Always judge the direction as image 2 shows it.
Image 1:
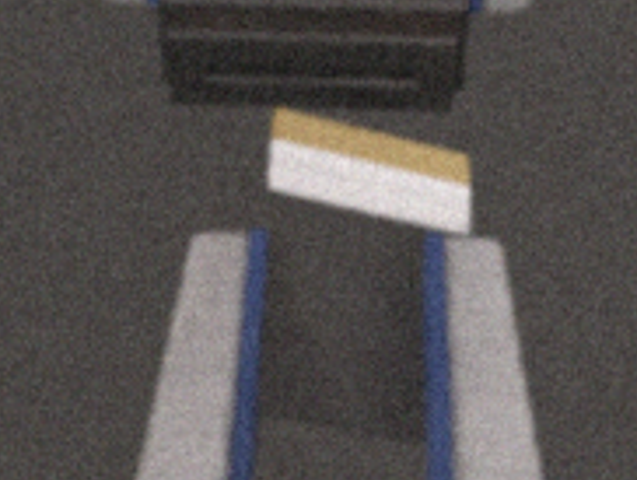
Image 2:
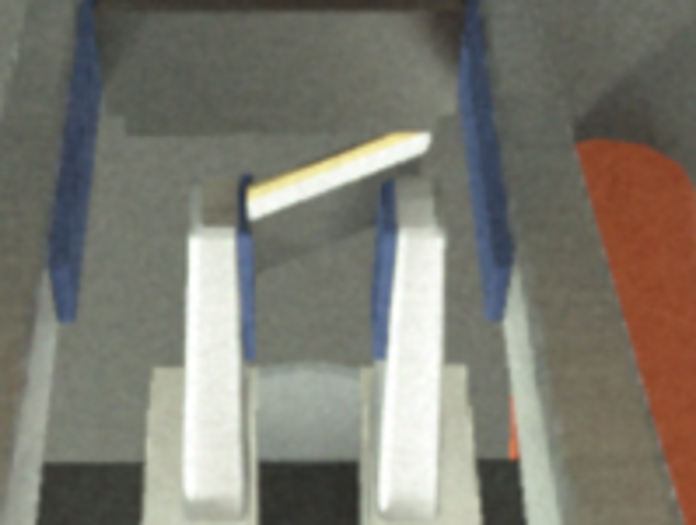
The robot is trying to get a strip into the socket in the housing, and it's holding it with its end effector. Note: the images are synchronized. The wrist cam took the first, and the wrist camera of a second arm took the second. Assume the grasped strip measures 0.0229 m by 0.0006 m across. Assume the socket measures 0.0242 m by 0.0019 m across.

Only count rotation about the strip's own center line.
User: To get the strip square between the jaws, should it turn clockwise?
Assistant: yes
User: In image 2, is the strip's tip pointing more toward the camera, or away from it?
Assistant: toward
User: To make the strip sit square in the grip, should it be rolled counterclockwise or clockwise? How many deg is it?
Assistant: clockwise, 22°
